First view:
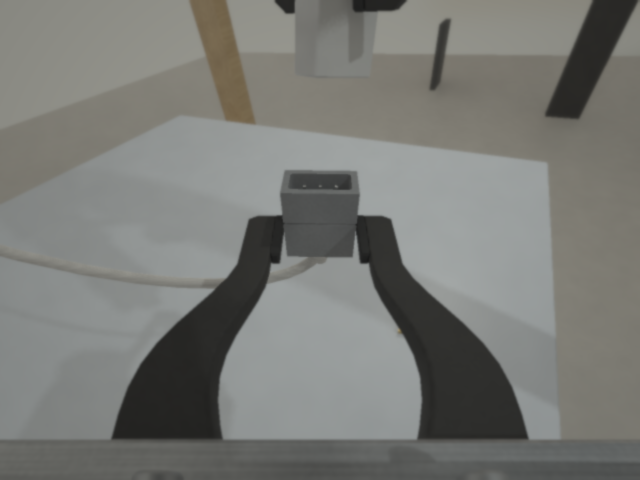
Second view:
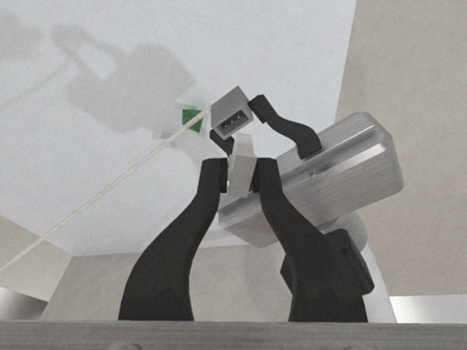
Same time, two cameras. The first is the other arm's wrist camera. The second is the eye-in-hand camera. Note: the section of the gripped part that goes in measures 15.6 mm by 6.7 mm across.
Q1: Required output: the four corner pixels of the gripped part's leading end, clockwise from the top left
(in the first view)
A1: (293, 75), (347, 75), (370, 78), (316, 78)
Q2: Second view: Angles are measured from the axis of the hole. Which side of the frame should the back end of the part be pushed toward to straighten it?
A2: Right
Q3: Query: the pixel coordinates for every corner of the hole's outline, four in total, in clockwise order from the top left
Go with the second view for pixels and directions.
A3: (215, 127), (241, 109), (249, 119), (224, 136)
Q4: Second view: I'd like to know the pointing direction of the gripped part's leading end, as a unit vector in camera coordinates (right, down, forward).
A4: [0.02, -0.55, 0.84]
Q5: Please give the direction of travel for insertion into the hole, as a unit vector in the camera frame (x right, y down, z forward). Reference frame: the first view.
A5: [0.00, 0.72, 0.70]
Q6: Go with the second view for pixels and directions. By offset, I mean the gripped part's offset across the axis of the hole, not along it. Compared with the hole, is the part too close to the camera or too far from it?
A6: Too close
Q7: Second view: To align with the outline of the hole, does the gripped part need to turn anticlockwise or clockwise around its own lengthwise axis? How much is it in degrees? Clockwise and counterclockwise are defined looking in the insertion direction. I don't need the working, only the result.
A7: 44° clockwise
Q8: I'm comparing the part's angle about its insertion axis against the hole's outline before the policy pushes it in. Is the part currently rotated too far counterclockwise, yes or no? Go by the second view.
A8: Yes.
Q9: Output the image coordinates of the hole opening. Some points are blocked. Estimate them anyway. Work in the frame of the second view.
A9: (232, 123)
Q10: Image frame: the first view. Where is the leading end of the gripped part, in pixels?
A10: (333, 76)
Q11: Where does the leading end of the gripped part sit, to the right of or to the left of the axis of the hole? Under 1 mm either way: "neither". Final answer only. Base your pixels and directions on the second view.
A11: right
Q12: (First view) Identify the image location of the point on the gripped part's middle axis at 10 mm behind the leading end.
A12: (338, 15)
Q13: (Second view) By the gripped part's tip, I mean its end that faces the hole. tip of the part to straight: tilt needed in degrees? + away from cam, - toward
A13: -12°
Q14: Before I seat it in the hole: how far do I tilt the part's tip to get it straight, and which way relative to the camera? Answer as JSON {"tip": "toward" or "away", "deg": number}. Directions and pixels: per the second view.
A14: {"tip": "toward", "deg": 12}
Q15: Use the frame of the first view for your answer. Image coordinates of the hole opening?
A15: (320, 181)
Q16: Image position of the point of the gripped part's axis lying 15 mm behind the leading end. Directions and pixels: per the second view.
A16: (241, 167)
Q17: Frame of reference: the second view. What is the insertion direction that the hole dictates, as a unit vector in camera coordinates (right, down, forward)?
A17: [-0.07, -0.70, 0.71]
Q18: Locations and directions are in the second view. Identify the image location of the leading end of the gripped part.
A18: (240, 149)
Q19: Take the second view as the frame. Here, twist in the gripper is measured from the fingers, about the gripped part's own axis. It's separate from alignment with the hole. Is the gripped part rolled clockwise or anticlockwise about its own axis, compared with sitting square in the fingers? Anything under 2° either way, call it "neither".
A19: clockwise
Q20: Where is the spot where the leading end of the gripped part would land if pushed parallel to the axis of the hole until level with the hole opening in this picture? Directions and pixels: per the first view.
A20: (330, 180)
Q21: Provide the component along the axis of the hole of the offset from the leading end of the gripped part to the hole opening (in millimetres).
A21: 24.7
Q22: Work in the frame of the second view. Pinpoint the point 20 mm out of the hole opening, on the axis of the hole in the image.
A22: (235, 146)
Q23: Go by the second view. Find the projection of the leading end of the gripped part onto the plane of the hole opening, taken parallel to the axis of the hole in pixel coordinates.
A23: (236, 120)
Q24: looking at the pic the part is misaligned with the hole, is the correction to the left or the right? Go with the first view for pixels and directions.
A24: to the left
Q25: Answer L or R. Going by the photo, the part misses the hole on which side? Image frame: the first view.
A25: R
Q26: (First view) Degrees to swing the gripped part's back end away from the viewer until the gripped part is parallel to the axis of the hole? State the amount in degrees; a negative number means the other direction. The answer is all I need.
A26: -12
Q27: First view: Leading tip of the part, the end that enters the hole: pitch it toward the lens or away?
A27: Away
